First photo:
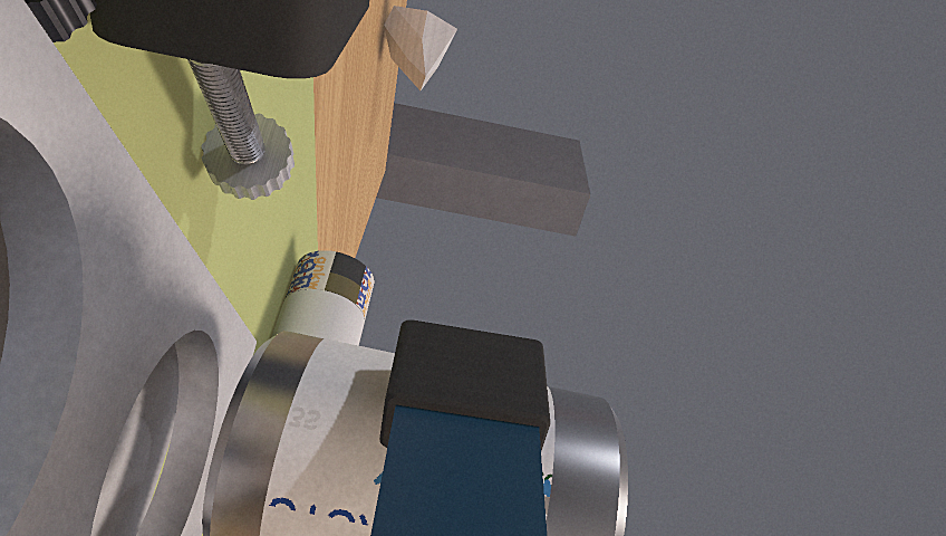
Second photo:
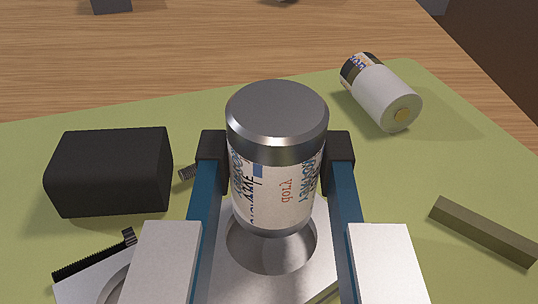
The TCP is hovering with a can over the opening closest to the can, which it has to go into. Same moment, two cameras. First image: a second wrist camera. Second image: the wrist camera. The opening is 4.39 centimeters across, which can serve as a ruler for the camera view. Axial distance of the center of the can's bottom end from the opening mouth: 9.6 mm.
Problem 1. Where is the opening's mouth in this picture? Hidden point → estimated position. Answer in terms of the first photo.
(165, 469)

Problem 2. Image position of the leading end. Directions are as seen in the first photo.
(246, 438)

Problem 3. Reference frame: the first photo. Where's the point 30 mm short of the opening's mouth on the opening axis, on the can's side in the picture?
(356, 500)

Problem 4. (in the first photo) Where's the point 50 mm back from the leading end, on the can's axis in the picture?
(535, 498)

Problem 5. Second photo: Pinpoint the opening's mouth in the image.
(271, 232)

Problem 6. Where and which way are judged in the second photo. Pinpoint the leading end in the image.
(272, 205)

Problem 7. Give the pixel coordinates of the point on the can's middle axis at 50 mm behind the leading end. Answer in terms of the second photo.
(276, 126)

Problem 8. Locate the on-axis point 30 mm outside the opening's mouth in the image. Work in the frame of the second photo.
(272, 191)

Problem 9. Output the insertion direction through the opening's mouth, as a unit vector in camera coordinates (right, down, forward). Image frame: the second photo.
[-0.01, 0.74, 0.67]

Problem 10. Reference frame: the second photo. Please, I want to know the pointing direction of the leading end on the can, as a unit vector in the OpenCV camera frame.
[-0.02, 0.71, 0.70]

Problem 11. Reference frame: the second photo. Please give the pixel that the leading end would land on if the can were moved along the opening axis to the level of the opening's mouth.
(271, 218)

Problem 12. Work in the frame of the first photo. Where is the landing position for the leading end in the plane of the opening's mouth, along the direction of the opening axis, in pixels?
(188, 429)

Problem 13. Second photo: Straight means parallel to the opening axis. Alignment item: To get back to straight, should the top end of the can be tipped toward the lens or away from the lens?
The top end should be tipped 2° away from the lens.

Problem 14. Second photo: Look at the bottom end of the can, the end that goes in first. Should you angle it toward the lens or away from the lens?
toward

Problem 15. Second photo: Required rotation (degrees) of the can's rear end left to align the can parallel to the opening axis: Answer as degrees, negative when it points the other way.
0

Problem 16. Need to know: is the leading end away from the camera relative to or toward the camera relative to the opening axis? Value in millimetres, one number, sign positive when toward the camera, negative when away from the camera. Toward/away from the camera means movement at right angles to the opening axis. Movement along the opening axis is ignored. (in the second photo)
-8.6

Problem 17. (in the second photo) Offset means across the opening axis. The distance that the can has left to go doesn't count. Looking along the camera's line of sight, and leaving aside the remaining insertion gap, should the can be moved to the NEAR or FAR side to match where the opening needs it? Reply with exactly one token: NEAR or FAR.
NEAR
